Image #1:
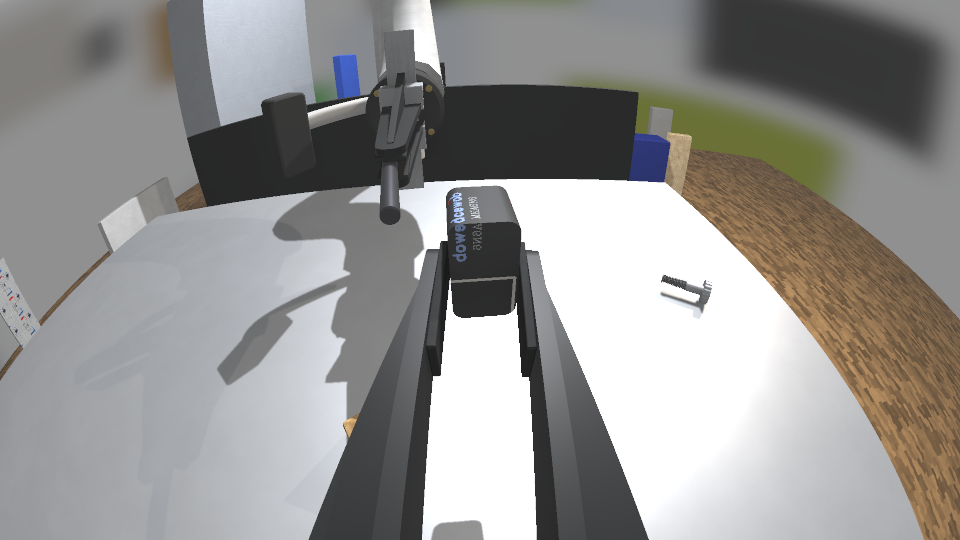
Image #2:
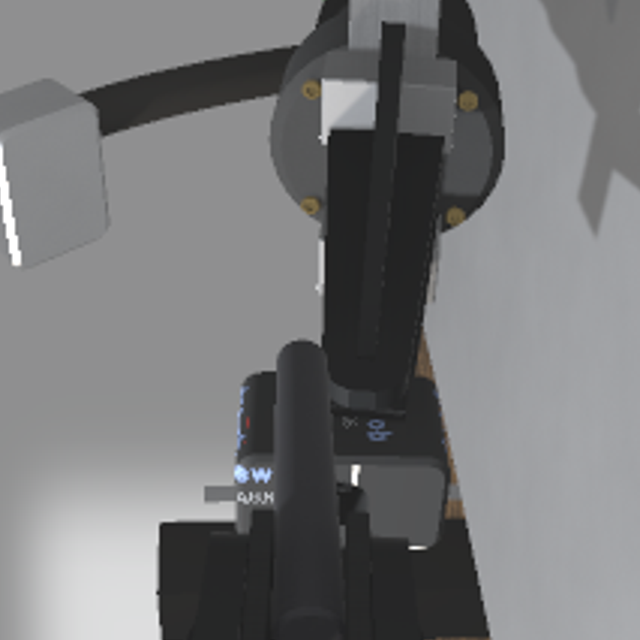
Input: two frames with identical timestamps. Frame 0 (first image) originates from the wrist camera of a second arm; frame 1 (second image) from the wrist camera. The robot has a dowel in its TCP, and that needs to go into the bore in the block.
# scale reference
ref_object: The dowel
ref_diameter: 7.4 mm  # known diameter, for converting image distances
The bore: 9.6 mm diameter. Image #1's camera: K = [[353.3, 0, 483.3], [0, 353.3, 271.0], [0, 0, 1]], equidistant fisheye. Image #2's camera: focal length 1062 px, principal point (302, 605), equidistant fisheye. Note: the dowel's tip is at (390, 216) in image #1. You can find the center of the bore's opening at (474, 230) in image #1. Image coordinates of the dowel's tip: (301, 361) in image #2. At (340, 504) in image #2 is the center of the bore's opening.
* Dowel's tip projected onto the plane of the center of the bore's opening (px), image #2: (301, 354)
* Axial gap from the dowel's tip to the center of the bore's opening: 1.7 mm
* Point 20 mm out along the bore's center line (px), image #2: (343, 592)
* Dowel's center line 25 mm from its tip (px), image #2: (304, 448)
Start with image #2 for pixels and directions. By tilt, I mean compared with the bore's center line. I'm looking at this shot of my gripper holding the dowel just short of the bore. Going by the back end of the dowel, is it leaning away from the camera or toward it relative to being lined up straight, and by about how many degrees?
Toward the camera, 7°
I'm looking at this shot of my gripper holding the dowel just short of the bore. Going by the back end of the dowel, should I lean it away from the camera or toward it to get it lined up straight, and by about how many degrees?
Away from the camera, 7°
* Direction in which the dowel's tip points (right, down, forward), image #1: [0.23, 0.59, -0.77]
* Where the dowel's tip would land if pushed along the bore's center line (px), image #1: (389, 218)
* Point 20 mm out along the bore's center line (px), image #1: (470, 204)
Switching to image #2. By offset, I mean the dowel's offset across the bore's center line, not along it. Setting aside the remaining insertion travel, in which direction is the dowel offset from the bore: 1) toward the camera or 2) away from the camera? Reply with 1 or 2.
1
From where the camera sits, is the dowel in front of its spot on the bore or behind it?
in front
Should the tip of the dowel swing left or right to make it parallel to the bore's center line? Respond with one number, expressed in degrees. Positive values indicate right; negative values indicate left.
1
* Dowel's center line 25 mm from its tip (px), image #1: (389, 187)
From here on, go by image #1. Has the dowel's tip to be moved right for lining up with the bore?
Yes
